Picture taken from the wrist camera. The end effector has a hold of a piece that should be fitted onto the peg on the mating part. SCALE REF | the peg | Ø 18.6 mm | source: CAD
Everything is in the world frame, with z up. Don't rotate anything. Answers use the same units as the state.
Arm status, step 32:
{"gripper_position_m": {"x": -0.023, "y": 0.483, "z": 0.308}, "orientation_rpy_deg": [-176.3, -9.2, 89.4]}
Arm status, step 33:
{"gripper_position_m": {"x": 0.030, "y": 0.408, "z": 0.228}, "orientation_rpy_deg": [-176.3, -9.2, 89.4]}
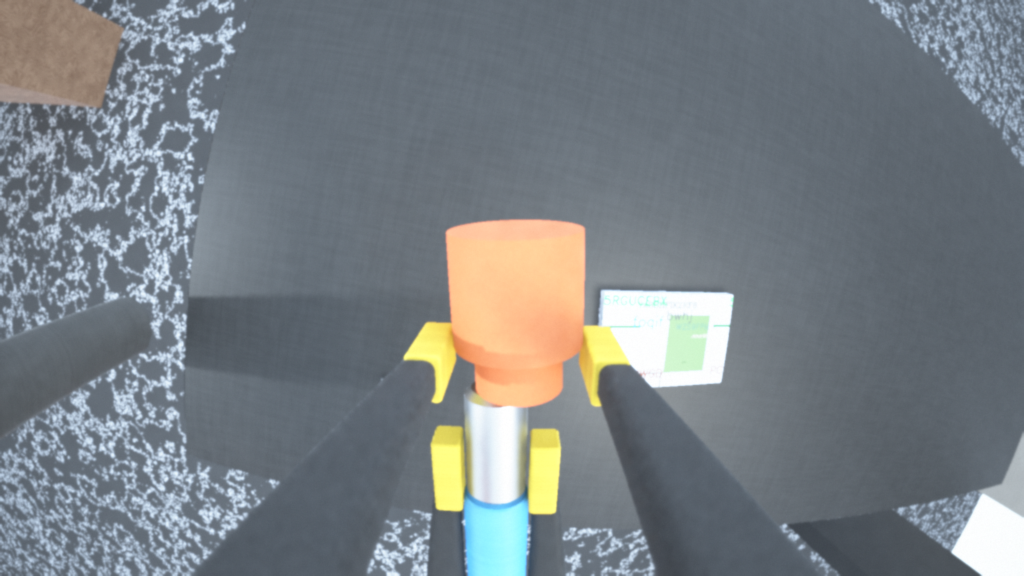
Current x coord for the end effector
0.030 m
